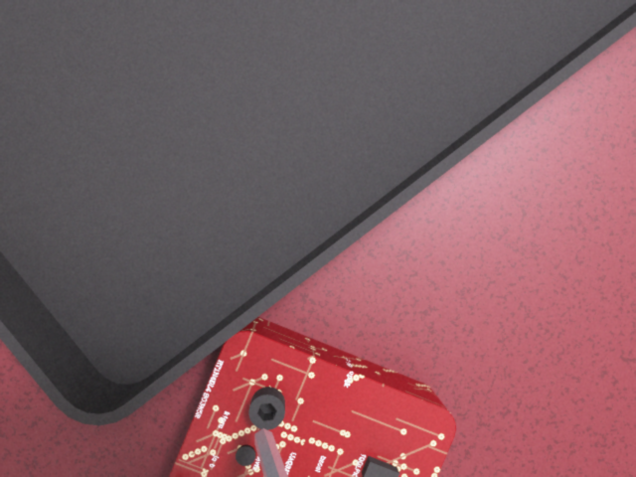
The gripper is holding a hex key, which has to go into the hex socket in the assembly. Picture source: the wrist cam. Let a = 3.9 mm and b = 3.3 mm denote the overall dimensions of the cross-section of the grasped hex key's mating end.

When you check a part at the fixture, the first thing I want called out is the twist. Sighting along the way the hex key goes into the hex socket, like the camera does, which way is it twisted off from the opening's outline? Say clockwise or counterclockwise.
counterclockwise
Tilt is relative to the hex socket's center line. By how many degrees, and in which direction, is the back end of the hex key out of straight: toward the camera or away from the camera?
1.9°, away from the camera
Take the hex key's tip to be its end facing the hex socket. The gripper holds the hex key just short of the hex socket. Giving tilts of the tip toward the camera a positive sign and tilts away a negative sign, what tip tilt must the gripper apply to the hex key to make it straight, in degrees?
-1.9°
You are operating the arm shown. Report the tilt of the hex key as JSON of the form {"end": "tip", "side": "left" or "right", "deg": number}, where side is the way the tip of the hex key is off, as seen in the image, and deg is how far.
{"end": "tip", "side": "left", "deg": 11.4}
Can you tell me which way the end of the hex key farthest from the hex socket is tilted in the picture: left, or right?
Right
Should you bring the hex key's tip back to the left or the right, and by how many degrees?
The right, 11.4°
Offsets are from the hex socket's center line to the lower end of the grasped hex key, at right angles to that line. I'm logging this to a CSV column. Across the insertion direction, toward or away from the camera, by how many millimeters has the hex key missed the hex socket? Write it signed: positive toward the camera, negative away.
-0.7
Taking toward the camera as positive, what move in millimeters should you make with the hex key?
0.7 mm
